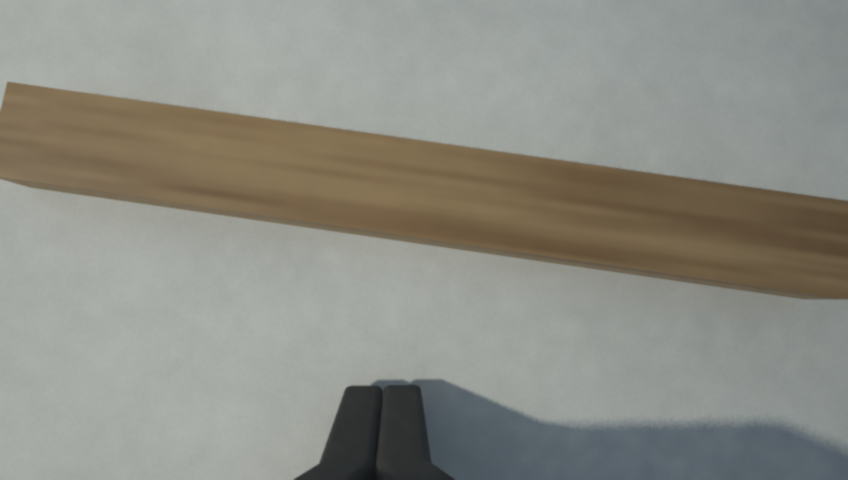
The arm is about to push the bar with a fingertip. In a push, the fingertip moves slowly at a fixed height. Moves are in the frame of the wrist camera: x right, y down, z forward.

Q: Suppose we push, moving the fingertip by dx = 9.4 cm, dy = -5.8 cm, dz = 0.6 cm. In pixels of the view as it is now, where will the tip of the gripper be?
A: (762, 162)

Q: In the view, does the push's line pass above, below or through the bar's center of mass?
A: Below it

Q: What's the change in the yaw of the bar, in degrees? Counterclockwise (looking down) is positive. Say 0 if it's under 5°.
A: 16
